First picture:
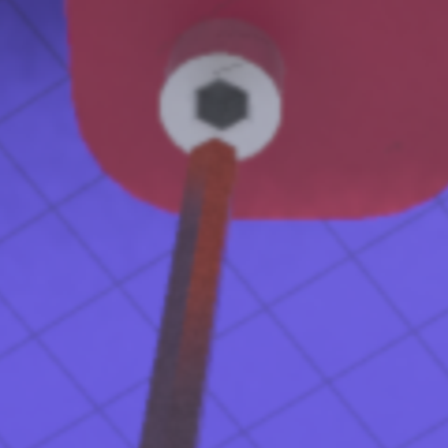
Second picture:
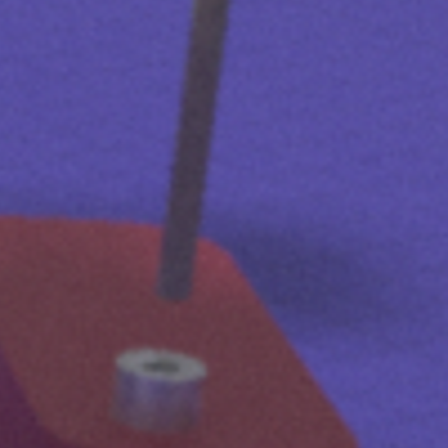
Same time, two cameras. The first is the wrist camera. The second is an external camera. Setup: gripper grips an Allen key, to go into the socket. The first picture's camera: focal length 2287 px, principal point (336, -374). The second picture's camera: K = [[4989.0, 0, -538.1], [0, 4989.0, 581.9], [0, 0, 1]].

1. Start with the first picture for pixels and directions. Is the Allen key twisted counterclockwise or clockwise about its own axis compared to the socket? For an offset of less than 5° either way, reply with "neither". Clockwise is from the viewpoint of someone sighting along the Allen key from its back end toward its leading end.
neither

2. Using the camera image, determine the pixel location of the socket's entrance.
(220, 108)

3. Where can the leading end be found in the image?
(214, 158)

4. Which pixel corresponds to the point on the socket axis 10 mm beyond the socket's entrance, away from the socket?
(208, 189)

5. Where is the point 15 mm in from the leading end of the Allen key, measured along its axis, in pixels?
(193, 294)

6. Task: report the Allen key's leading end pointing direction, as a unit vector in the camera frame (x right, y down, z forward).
[0.03, -0.31, 0.95]

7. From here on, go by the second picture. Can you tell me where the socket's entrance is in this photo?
(161, 365)

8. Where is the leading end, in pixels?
(172, 297)

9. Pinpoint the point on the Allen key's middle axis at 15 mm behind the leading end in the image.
(193, 138)

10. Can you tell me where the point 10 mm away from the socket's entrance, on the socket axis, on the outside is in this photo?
(175, 260)

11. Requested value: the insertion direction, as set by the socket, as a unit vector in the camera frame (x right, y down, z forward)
[-0.08, 0.93, 0.36]

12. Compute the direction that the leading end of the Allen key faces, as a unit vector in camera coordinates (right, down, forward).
[-0.08, 0.93, 0.36]

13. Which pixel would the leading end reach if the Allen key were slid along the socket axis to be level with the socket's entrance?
(162, 364)

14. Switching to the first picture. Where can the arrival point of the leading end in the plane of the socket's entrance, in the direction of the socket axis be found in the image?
(222, 106)
